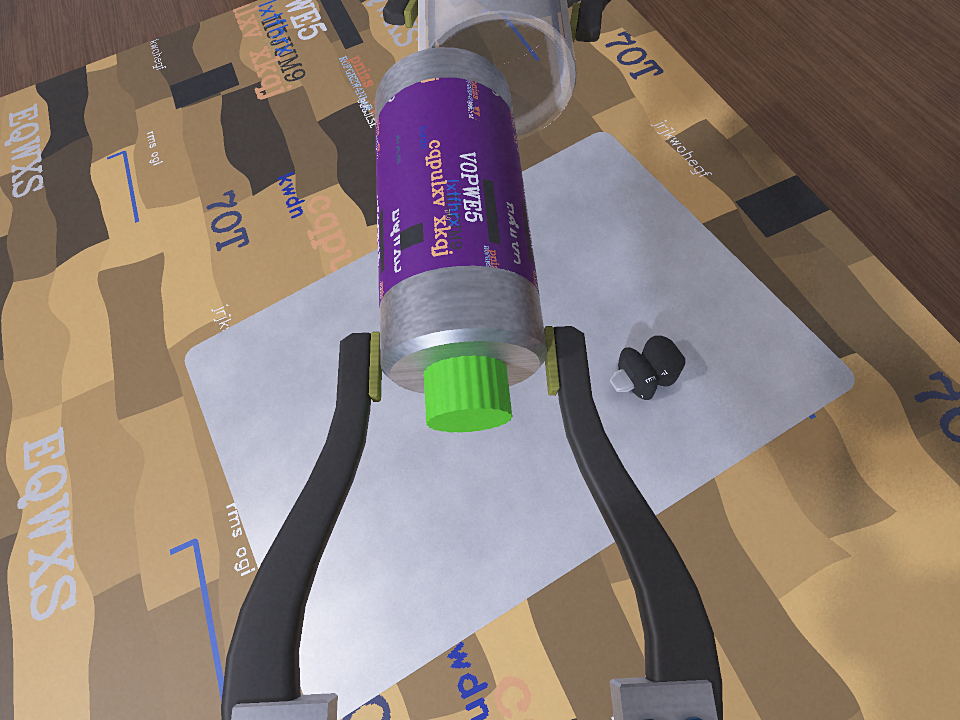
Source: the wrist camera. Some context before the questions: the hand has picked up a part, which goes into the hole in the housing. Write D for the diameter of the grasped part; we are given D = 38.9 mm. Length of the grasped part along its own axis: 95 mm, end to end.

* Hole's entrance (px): (497, 87)
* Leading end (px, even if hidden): (443, 102)
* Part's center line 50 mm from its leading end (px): (455, 249)
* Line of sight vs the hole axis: 42°
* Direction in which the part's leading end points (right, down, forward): [-0.09, -0.93, 0.37]
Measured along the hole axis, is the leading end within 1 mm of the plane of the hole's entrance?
No
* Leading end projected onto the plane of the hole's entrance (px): (442, 85)
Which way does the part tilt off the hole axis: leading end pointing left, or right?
Left
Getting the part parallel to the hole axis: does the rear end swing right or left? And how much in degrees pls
Left, 3°
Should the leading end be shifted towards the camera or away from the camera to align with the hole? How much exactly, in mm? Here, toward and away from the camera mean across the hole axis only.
Away, 1.4 mm
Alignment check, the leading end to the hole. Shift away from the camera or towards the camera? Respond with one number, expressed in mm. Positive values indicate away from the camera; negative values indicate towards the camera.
1.4
